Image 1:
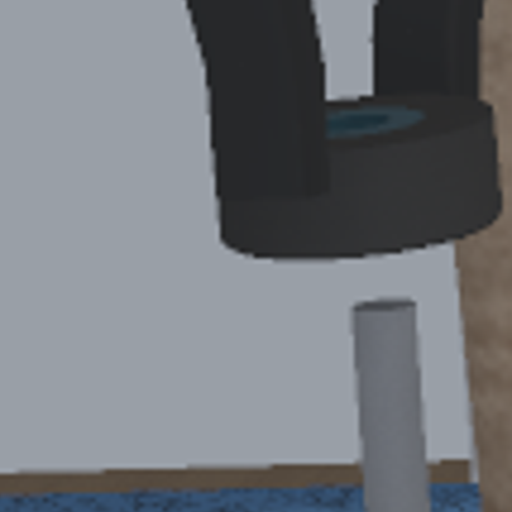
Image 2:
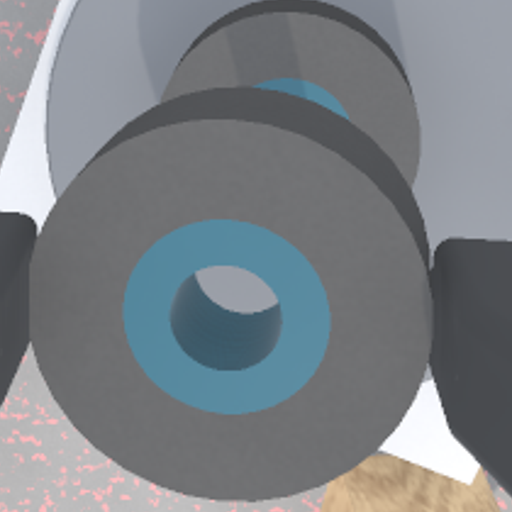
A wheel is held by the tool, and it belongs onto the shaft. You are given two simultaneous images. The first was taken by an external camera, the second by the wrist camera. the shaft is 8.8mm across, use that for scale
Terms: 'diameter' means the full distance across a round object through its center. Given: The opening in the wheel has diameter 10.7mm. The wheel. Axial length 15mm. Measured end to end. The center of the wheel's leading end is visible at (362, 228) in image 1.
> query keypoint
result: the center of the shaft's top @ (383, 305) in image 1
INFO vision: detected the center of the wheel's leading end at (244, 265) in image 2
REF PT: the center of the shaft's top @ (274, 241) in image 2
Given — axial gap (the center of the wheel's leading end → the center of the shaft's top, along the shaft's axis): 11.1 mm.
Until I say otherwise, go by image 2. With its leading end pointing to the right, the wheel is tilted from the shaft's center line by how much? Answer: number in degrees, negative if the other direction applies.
3
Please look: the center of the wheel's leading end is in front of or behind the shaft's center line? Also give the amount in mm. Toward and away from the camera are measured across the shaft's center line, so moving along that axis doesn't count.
1 mm in front
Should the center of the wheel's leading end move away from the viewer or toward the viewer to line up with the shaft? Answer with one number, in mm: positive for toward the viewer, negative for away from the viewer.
-1
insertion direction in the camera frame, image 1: [0.07, 1.00, 0.02]
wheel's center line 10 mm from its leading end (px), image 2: (232, 301)
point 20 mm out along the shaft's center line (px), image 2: (265, 308)
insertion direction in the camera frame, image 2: [0.07, -0.29, 0.96]
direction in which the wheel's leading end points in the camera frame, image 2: [0.13, -0.28, 0.95]
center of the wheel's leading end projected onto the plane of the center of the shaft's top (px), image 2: (250, 231)
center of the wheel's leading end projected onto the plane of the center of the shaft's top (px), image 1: (368, 309)
